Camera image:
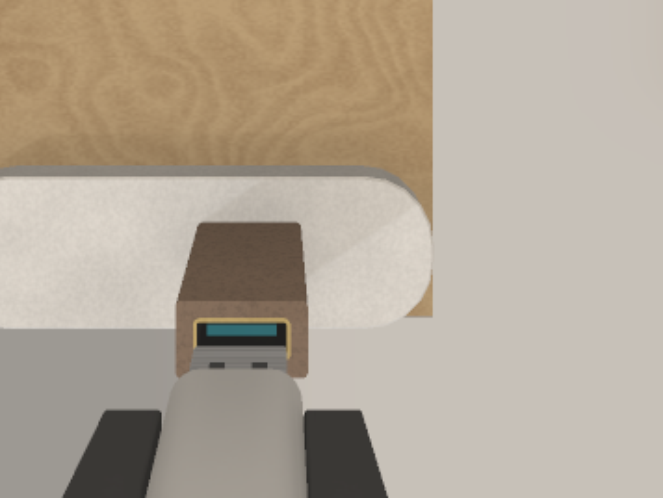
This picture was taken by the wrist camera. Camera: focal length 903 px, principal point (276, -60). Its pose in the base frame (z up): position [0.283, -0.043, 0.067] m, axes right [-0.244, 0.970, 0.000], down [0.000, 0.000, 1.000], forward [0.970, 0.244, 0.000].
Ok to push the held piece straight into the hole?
Yes. It's lined up and straight, so slide it straight in.
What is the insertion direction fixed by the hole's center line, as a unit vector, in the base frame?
[0.97, 0.24, 0.00]
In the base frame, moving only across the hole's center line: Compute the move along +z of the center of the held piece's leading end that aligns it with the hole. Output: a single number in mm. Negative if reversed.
-0.1
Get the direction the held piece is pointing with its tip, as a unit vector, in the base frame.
[0.97, 0.24, 0.00]
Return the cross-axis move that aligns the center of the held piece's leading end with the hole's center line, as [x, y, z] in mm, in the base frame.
[0.0, 0.0, -0.1]
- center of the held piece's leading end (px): (240, 362)
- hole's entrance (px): (241, 339)
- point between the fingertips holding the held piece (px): (232, 454)
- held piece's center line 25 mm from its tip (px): (230, 477)
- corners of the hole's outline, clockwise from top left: (196, 321), (286, 321), (286, 357), (196, 357)
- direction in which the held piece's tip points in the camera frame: [0.00, 0.00, 1.00]
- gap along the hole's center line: 6.5 mm
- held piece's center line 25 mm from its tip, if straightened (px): (230, 477)
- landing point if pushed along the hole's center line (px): (242, 340)
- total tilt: 0 deg
